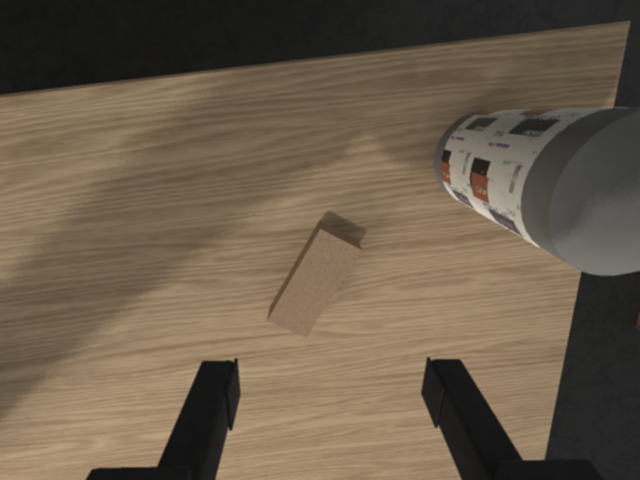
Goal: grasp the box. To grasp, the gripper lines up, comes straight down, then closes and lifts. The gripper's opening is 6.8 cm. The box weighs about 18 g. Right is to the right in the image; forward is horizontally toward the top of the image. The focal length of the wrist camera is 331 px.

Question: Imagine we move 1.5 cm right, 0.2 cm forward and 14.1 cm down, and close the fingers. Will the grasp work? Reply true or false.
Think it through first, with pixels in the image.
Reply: Open fingertips: [294, 236] and [382, 237]
Their height above the table: 1.6 cm
Way in: clear.
The fingers overlap it by 0.6 cm from their tips.
They meet a corner or a slope.
That's too steep for friction to hold.
Answer: false

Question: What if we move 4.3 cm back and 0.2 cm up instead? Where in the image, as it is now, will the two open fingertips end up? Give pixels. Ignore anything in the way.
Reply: [247, 465] and [413, 462]

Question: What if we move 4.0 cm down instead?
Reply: [255, 314] and [396, 314]
